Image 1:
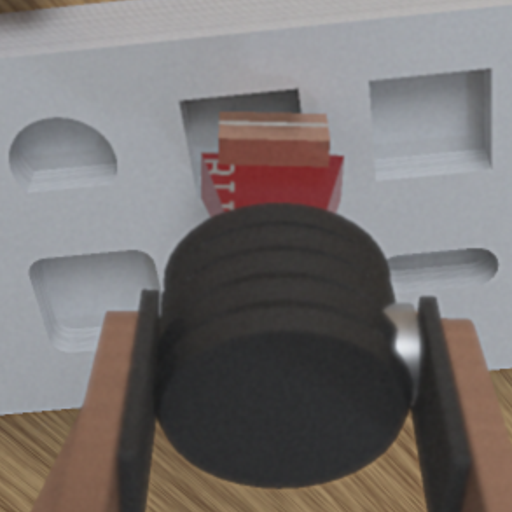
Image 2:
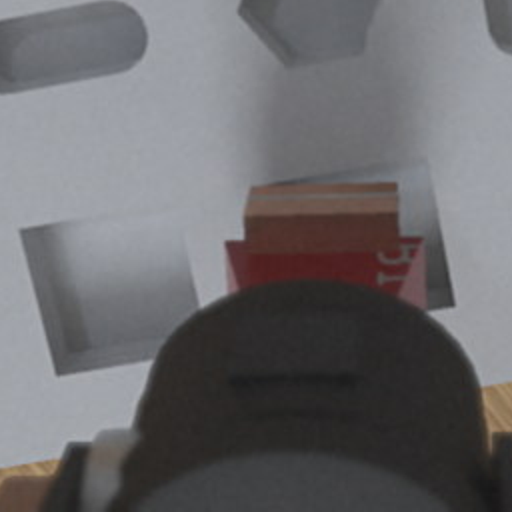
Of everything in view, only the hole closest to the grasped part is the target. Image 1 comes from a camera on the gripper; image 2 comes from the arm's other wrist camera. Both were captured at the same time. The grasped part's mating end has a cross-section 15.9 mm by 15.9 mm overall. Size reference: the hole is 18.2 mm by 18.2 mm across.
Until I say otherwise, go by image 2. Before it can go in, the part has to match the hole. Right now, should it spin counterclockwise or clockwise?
counterclockwise
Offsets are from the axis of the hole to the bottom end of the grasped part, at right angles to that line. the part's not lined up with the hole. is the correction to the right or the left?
to the right
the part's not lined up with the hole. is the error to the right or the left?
to the left
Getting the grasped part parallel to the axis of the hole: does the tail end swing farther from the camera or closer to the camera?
closer
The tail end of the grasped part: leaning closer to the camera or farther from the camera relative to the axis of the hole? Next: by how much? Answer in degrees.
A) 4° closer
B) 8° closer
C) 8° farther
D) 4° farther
D
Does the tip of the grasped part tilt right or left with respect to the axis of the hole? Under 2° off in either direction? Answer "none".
none
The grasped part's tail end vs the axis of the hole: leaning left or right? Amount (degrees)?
left, 1°
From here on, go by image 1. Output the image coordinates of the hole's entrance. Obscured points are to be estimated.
[246, 145]
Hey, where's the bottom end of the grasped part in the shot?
[271, 156]
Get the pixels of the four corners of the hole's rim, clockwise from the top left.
[178, 100], [298, 88], [310, 187], [197, 198]
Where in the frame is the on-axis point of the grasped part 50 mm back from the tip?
[281, 375]
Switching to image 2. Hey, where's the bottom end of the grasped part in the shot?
[327, 248]
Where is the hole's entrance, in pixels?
[362, 246]
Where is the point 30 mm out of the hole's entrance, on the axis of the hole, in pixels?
[363, 367]
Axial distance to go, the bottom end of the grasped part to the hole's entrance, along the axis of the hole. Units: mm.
2.1 mm
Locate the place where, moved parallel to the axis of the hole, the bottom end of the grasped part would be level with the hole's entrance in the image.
[327, 241]
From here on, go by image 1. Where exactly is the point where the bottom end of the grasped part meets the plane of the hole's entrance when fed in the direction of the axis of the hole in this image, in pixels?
[271, 149]
